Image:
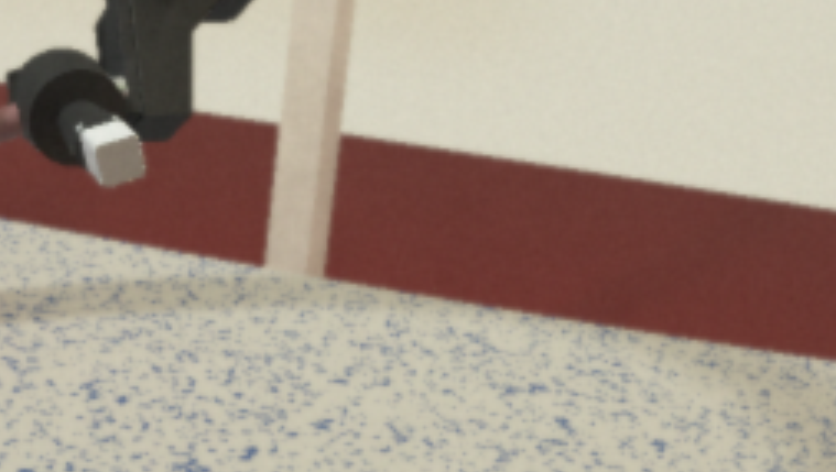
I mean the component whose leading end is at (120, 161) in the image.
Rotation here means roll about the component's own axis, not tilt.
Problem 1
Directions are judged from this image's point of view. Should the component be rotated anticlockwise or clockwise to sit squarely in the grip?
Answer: Clockwise
